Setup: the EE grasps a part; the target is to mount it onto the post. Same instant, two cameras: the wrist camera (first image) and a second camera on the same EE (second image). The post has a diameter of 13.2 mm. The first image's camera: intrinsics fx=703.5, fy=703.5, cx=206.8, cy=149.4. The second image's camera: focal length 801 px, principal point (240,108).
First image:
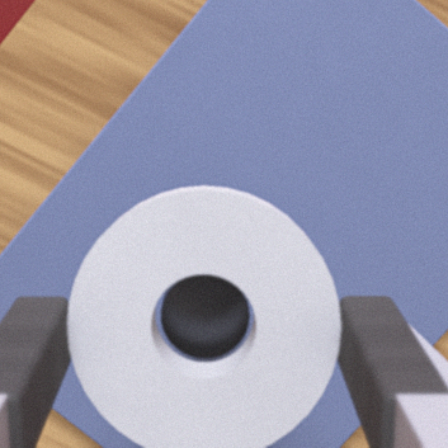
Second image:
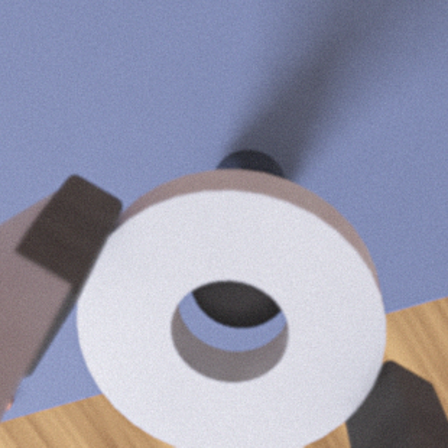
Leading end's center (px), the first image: (204,313)
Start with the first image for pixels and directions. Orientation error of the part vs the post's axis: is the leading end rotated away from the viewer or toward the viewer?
Away
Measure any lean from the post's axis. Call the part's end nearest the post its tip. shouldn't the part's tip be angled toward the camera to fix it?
yes
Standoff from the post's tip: 3 mm
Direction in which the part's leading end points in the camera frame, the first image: [0.02, -0.03, 1.00]
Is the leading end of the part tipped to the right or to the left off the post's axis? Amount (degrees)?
1° right
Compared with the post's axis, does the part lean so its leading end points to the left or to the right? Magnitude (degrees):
1° right
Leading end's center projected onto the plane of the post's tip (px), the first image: (204,306)
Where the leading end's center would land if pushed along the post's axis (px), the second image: (234,291)
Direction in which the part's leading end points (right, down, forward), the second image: [0.07, -0.31, 0.95]
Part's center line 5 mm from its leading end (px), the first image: (203,323)
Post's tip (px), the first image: (205,316)
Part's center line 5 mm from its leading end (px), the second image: (230,325)
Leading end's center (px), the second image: (233,303)
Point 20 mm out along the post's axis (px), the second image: (234,366)
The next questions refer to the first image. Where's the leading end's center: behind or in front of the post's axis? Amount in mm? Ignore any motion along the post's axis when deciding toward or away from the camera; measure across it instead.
2 mm in front
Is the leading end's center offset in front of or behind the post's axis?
In front
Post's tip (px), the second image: (240,282)
